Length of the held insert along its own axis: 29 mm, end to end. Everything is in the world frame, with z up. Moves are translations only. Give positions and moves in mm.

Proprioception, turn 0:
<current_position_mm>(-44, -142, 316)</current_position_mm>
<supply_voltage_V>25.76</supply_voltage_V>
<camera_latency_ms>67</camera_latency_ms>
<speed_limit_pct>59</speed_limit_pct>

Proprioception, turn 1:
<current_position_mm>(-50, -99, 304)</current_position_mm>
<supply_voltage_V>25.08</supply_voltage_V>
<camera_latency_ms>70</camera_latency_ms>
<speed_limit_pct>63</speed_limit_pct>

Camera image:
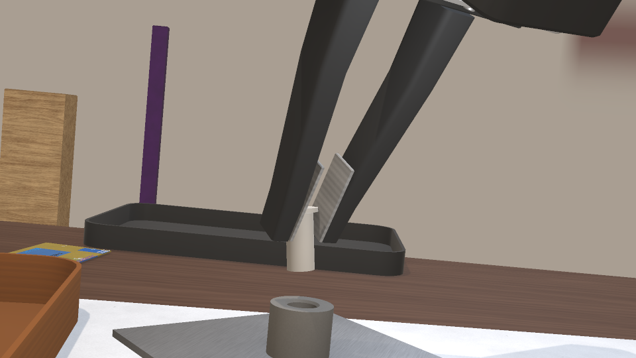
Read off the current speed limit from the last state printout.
63%

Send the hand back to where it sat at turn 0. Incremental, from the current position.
(6, -43, 12)

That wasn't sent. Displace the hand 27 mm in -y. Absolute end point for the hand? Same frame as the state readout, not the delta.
(-50, -126, 304)
